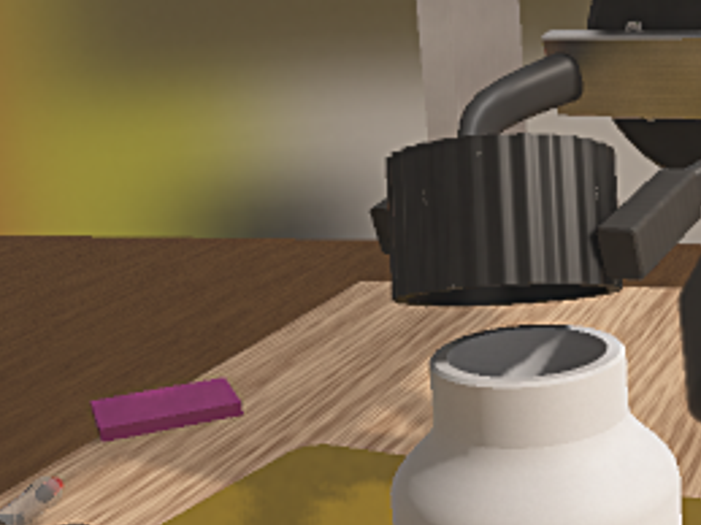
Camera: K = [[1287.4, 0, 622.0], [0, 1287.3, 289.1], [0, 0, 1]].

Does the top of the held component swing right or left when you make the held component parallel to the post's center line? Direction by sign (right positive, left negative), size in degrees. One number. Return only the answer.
-1
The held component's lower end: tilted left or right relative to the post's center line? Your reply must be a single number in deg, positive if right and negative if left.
-1
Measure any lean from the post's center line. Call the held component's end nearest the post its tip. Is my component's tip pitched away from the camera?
No.
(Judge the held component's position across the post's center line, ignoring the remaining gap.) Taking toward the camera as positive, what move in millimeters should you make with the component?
3 mm
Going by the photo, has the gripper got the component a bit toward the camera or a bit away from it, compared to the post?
A bit away from the camera, 3 mm.
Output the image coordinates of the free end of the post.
(527, 351)
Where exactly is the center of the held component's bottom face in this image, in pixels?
(508, 295)
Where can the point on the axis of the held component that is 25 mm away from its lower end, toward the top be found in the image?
(502, 175)
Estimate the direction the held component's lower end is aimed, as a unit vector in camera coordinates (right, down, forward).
[0.06, 0.99, -0.09]
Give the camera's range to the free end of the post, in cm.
26.6 cm
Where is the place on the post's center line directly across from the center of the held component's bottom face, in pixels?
(523, 298)
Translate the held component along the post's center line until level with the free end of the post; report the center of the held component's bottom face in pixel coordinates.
(511, 347)
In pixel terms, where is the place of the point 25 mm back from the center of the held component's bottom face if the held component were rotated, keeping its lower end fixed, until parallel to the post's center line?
(499, 175)
